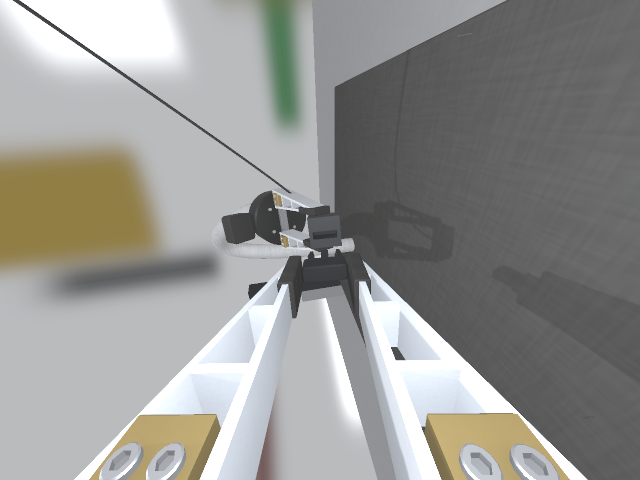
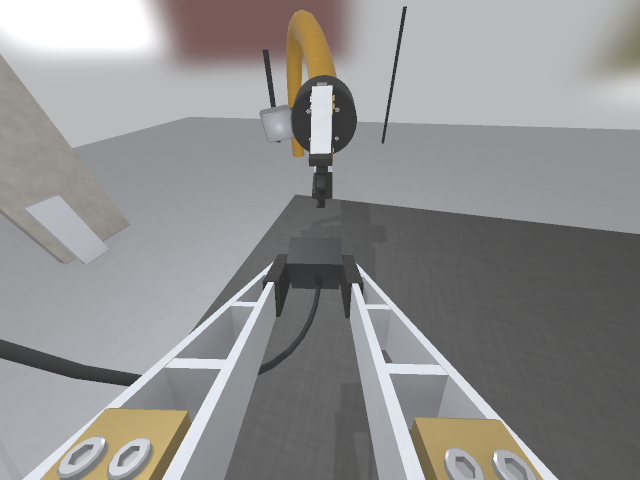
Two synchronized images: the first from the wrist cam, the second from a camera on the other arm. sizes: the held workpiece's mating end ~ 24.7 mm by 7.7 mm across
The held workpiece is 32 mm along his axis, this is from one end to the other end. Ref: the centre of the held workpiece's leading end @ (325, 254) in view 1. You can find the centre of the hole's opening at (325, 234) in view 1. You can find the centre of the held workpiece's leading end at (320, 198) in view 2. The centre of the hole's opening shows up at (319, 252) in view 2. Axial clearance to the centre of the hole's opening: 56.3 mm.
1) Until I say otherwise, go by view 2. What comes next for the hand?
It's lined up and straight, so push it straight in.
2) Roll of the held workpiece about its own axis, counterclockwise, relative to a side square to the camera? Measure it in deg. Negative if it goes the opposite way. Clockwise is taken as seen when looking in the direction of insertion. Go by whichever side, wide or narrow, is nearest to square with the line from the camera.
-1
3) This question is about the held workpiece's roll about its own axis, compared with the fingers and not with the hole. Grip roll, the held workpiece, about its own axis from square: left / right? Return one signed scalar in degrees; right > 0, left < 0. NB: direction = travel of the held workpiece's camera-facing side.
3
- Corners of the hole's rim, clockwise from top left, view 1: (312, 232), (337, 229), (337, 237), (313, 239)
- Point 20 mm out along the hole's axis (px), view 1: (325, 240)
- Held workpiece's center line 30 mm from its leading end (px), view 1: (324, 272)
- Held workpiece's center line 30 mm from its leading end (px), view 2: (321, 177)
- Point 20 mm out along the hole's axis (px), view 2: (320, 230)
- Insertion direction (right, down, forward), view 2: [-0.02, 0.79, -0.62]
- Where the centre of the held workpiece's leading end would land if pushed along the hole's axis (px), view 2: (319, 252)
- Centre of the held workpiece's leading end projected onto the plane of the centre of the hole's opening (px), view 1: (325, 234)
